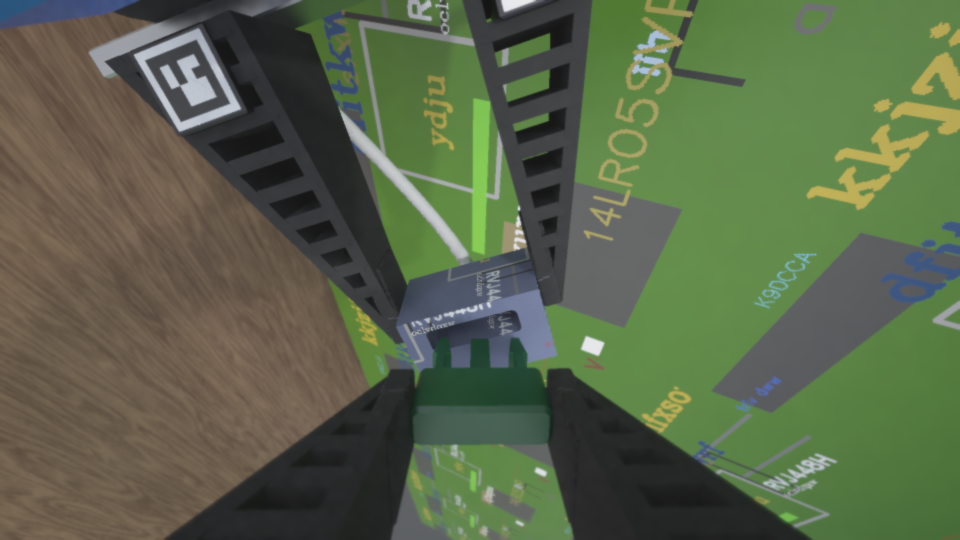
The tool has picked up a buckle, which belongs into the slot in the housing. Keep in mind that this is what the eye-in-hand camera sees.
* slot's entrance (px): (473, 331)
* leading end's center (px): (479, 347)
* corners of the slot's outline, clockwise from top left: (424, 332), (515, 308), (522, 330), (434, 352)
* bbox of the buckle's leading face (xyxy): [439, 337, 519, 357]
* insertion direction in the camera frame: [-0.01, -0.49, 0.87]
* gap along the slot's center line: 0.9 mm
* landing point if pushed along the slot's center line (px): (479, 345)
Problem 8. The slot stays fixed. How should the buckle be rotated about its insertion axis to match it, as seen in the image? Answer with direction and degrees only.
counterclockwise 18 degrees
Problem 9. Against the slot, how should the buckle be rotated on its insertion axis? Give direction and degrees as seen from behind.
Anticlockwise 18°
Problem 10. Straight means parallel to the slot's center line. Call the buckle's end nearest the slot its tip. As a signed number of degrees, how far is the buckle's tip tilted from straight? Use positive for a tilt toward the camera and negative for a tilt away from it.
-14°
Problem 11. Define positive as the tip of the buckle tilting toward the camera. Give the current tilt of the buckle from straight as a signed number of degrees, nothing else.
-14
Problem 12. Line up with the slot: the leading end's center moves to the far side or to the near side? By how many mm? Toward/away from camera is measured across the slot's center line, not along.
5.1 mm to the near side
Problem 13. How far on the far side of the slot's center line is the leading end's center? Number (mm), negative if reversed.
5.1
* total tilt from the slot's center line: 14°
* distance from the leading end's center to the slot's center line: 5.4 mm
